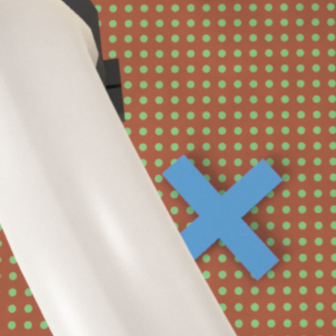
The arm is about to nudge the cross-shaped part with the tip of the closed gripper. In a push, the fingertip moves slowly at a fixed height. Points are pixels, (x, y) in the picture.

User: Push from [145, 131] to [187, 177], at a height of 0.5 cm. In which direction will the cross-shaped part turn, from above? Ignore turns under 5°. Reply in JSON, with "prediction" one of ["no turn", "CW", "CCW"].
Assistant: {"prediction": "no turn"}
